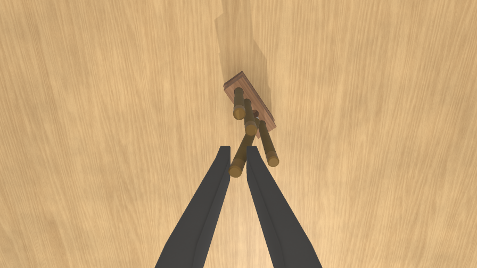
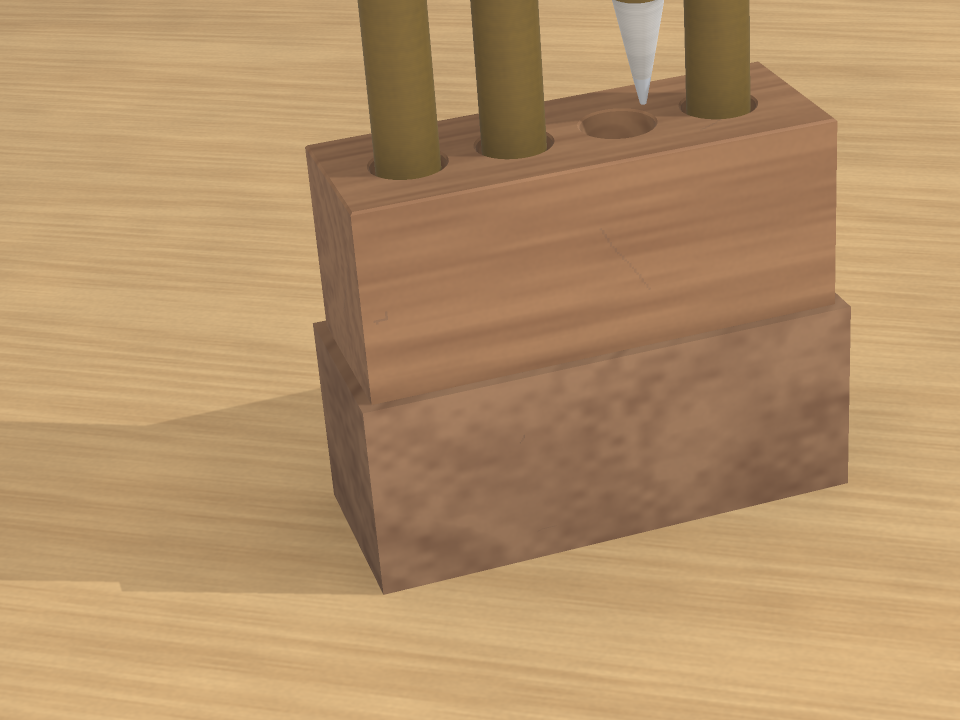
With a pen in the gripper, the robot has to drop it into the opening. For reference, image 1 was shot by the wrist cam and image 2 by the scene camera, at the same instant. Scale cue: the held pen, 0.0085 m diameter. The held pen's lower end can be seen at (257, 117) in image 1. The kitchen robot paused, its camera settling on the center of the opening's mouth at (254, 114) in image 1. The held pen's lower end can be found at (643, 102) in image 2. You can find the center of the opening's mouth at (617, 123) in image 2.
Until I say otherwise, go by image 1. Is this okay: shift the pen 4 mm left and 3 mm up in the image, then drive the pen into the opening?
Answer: No. Swing the pen's rear end 11° right and 2° up in the image, pivoting on its leading end. Then make that move, and slide it straight in.
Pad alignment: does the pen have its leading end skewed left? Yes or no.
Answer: no
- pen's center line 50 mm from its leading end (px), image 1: (251, 132)
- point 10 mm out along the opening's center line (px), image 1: (254, 116)
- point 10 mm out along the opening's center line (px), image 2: (614, 50)
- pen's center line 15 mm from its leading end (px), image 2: (638, 2)
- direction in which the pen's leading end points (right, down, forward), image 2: [0.09, 0.76, 0.64]
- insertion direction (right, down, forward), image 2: [0.07, 0.88, 0.48]
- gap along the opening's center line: 1 mm
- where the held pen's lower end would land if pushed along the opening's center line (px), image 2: (643, 113)
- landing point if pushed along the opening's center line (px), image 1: (257, 116)
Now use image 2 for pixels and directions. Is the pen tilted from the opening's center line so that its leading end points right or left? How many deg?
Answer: right, 1°
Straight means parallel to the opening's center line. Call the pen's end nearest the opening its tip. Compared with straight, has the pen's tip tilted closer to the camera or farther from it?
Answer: Farther from the camera.
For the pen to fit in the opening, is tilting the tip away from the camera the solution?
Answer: No
